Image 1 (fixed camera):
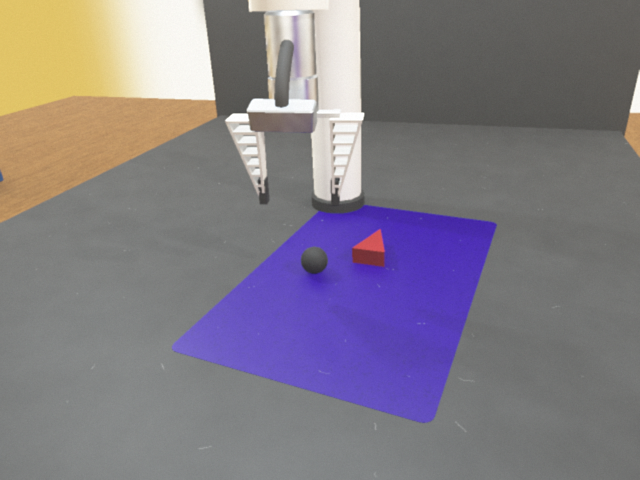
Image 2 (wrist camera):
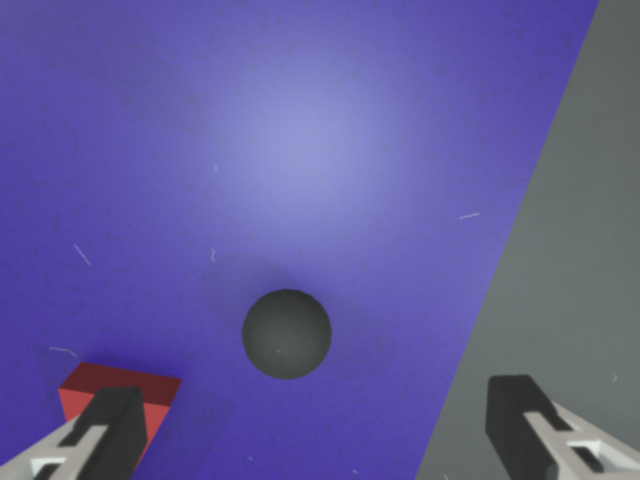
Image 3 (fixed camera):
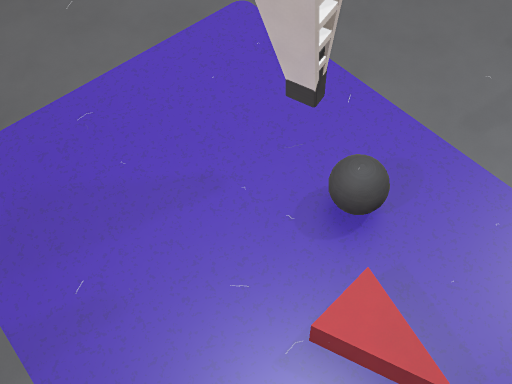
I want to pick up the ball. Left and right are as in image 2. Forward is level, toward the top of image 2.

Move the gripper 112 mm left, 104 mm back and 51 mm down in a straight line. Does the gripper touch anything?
No
